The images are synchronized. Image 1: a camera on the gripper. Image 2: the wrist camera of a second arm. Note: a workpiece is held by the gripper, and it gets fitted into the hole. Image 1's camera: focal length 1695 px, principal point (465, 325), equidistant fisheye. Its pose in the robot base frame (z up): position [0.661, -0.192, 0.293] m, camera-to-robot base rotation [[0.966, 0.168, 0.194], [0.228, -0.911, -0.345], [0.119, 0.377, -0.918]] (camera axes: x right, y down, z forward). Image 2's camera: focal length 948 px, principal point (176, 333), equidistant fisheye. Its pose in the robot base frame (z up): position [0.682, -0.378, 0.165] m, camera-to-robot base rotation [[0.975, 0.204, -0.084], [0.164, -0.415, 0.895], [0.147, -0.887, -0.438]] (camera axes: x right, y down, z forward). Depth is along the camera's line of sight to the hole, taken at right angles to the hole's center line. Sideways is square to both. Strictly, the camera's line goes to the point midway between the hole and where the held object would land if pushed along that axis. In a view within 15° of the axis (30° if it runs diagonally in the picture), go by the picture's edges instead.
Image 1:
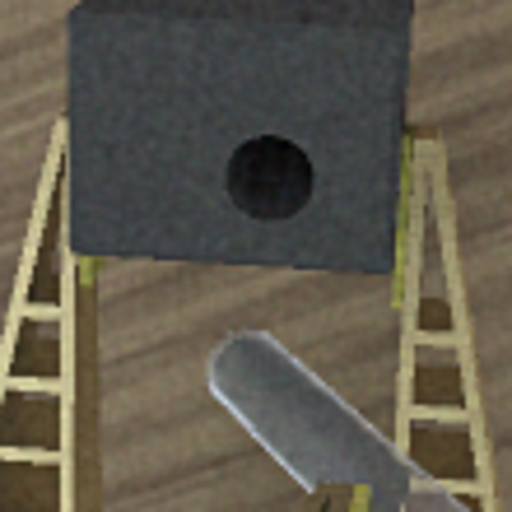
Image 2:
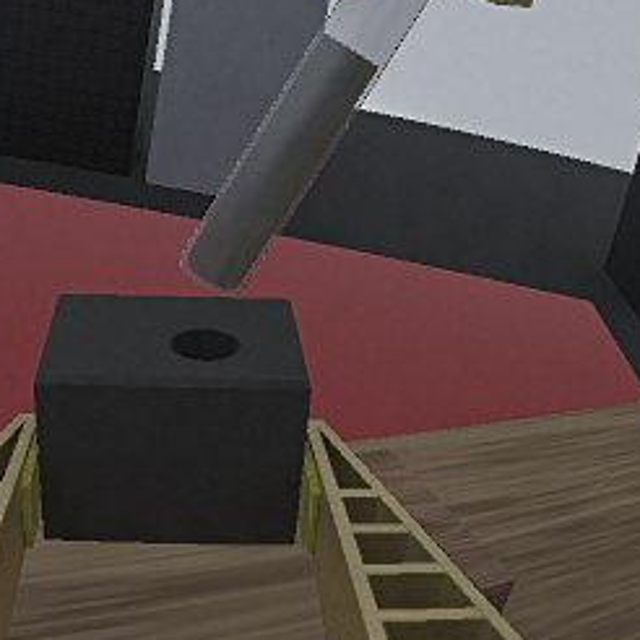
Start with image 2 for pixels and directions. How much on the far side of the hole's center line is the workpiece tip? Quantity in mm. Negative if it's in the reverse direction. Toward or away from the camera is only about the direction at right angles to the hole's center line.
-16.2

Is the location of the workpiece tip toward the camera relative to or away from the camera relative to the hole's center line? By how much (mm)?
Toward, 16.2 mm

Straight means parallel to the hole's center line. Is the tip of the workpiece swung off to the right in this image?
No.

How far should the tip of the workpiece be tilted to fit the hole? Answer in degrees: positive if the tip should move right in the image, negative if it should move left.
+28°

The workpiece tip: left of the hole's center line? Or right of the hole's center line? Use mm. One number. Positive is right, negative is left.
0.0

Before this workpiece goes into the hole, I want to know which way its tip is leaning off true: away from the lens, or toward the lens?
Toward the lens
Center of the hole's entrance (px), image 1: (269, 179)
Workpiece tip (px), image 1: (241, 364)
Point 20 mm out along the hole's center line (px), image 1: (248, 233)
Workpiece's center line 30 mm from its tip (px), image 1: (354, 472)
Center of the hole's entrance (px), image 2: (205, 344)
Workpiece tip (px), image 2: (207, 279)
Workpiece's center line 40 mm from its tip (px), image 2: (377, 9)
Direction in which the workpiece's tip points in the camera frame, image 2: [-0.50, 0.79, 0.36]
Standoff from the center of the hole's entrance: 17.7 mm
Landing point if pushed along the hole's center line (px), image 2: (202, 398)
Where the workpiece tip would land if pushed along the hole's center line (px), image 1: (260, 306)
